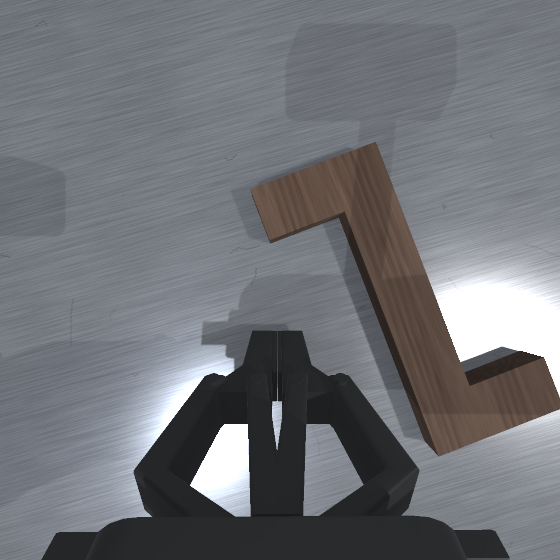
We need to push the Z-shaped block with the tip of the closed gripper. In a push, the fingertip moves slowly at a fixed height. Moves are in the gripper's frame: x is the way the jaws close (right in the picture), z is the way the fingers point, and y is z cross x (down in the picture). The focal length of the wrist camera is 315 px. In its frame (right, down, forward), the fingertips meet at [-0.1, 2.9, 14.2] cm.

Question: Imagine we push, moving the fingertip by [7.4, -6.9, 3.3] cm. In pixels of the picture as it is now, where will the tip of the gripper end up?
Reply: [440, 175]

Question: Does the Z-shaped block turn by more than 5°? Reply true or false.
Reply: true
